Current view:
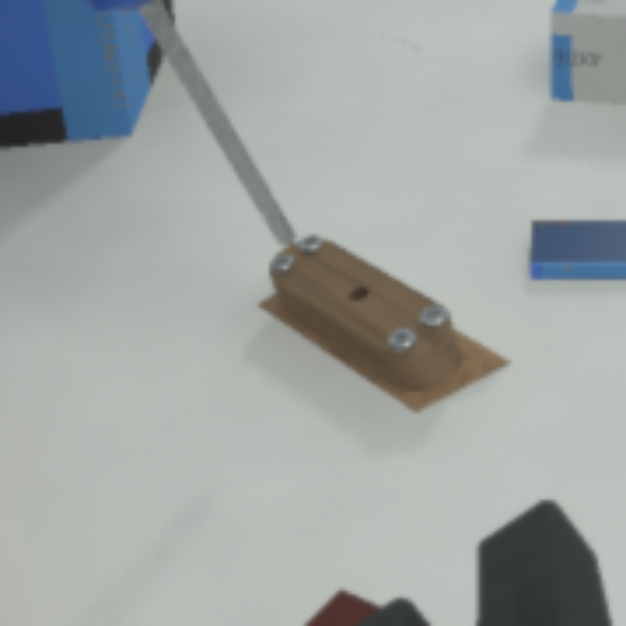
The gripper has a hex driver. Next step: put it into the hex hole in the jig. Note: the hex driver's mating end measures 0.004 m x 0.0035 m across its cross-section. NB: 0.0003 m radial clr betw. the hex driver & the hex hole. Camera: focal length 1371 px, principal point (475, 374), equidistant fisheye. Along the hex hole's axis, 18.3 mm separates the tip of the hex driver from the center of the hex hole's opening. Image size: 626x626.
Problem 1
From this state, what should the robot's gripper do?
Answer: Tilt the hex driver's tail end 9.0° right and 3.9° away from the camera, pivoting on its leading end. Shift the hex driver 10.0 mm right. Then slide it straight in.
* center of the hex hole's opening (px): (358, 293)
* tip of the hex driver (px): (287, 240)
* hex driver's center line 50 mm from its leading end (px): (174, 47)
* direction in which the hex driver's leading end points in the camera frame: [0.32, 0.62, 0.71]
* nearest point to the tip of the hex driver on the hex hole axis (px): (335, 223)
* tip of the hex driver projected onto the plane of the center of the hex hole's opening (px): (312, 309)
